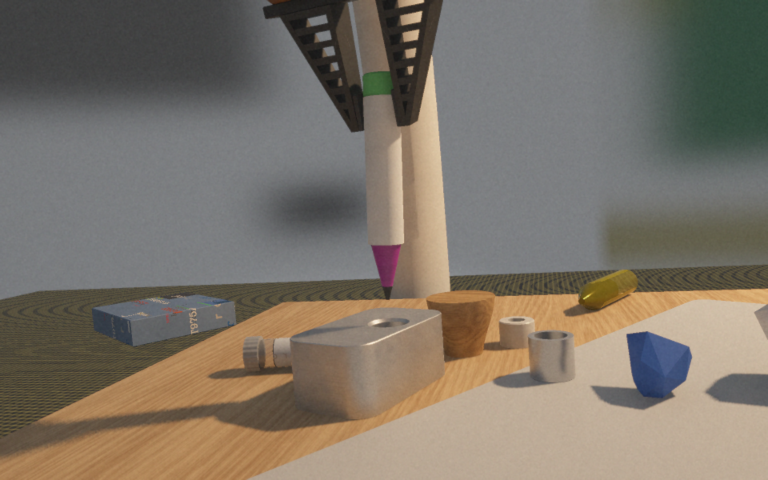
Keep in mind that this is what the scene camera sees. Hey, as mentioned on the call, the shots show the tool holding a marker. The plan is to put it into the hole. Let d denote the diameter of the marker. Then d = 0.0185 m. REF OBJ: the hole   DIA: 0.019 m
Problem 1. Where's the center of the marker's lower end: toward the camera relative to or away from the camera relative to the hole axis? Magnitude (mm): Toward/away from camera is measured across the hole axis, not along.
Can't tell exactly from this view: somewhere between 7.0 mm toward and 4.0 mm away. A closer look or another angle would help.
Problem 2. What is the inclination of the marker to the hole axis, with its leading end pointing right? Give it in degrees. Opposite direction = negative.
-2
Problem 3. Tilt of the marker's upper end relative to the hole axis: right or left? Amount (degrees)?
right, 2°
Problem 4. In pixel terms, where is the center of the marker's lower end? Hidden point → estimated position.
(387, 299)
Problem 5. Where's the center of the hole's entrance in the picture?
(388, 322)
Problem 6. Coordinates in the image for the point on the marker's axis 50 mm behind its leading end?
(384, 203)
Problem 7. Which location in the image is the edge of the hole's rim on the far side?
(388, 318)
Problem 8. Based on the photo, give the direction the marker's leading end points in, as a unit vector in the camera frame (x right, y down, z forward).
[0.03, 0.99, 0.10]
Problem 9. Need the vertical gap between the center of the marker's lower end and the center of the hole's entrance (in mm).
12.4 mm
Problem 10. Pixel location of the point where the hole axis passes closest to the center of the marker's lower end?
(387, 299)
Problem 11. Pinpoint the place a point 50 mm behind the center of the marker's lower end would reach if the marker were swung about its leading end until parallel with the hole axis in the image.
(380, 203)
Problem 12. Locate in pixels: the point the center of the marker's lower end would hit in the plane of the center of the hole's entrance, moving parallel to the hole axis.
(389, 323)
